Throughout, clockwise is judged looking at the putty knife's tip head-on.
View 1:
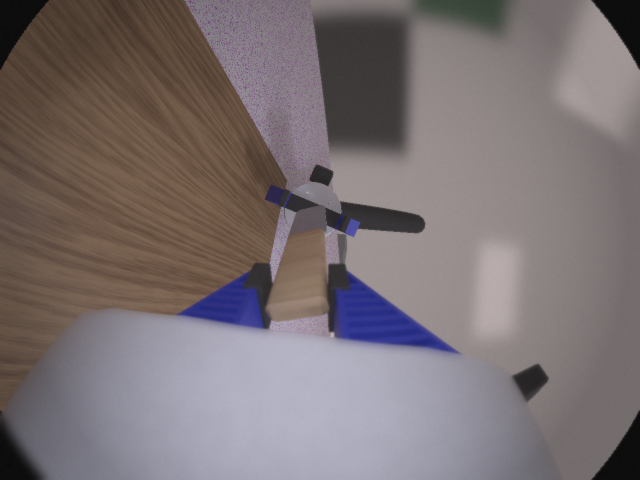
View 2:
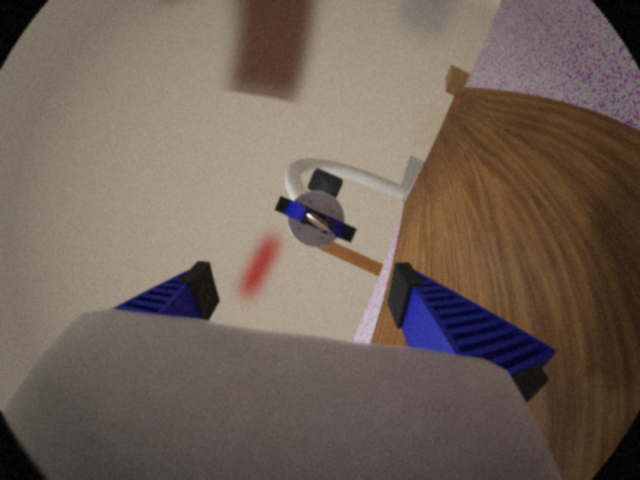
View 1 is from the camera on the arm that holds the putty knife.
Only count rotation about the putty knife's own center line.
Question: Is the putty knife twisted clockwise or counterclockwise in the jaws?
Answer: clockwise
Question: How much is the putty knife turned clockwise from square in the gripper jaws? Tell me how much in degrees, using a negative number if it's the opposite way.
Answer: 13
